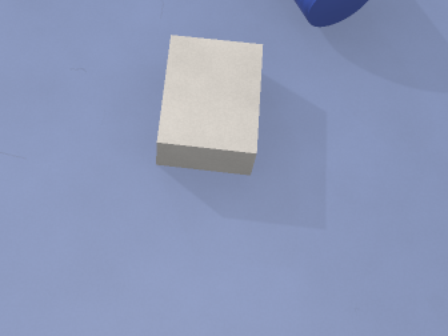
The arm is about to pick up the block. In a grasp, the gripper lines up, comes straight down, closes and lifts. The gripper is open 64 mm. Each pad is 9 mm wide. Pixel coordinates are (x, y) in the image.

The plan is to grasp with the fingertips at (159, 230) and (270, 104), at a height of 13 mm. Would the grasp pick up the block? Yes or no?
No
